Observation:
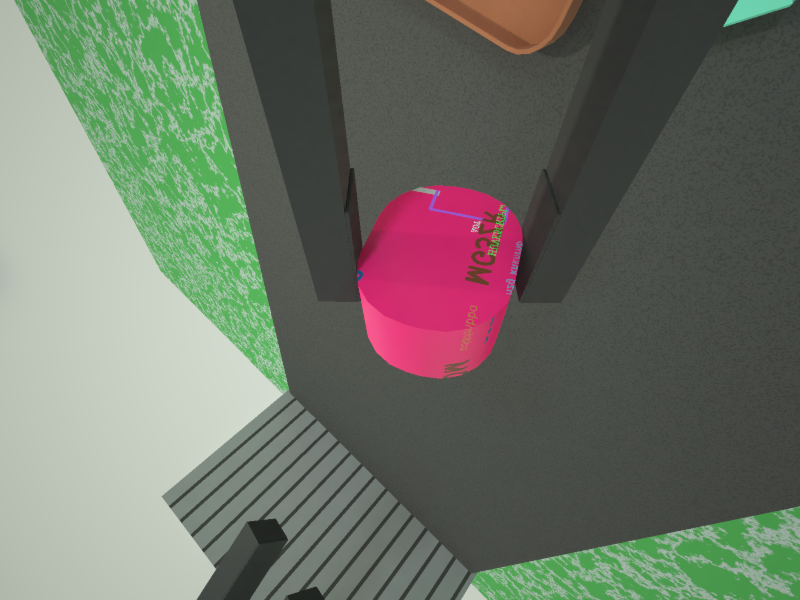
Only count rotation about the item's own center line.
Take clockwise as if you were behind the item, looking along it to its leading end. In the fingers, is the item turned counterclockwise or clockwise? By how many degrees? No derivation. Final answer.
18° clockwise

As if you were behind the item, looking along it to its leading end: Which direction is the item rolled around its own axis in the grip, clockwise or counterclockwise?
clockwise
